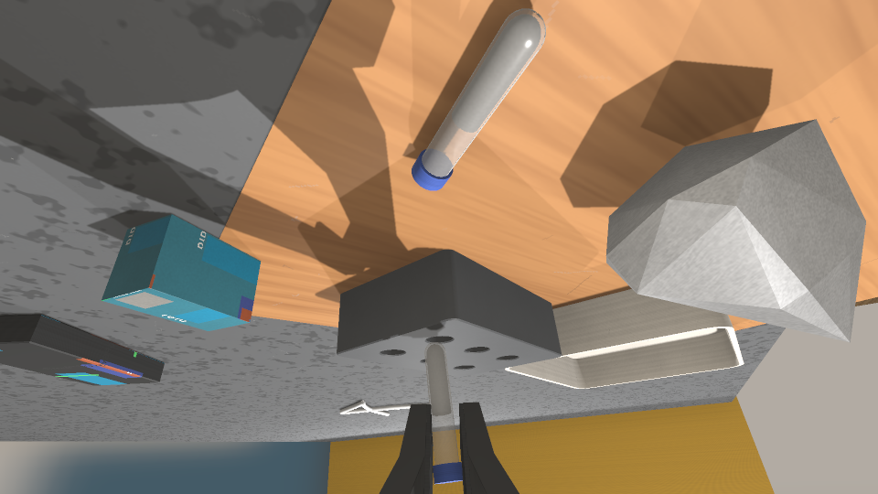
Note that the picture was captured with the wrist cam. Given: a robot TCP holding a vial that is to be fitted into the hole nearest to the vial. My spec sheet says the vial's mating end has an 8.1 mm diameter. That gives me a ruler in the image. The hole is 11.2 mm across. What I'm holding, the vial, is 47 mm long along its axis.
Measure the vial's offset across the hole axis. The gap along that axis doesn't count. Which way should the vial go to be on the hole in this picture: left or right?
right
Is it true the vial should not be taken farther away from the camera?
No
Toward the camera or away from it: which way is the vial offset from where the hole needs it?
Toward
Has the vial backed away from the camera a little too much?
No
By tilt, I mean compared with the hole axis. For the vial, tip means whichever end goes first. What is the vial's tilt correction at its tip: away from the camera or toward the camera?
The tip needs 5° toward the camera.
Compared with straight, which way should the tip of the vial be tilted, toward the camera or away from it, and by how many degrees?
Toward the camera, 5°
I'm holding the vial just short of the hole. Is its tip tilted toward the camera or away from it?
Away from the camera.
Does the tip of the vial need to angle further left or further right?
Further right
